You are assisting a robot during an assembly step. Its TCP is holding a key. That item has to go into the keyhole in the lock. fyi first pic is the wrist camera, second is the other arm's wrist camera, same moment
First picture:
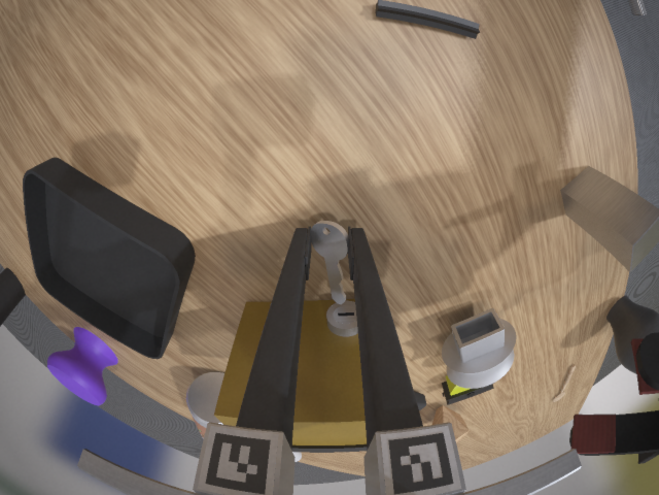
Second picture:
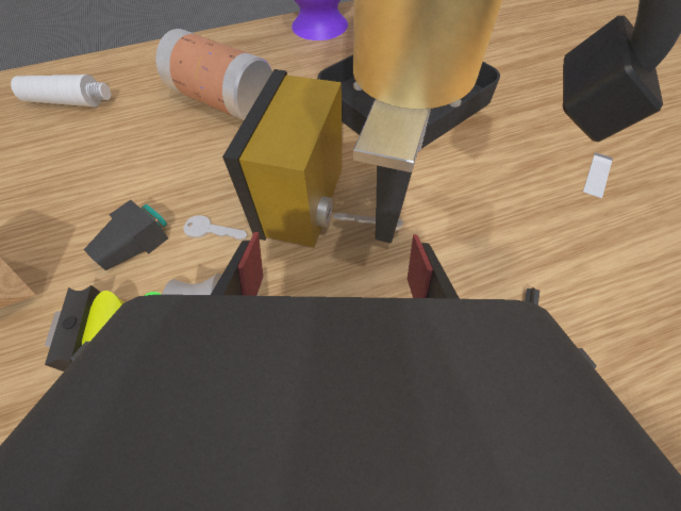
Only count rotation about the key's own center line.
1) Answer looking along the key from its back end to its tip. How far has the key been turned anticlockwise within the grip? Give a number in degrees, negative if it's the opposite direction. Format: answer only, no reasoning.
-30
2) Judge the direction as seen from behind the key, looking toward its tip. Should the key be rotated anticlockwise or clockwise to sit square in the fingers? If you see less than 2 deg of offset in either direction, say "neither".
anticlockwise
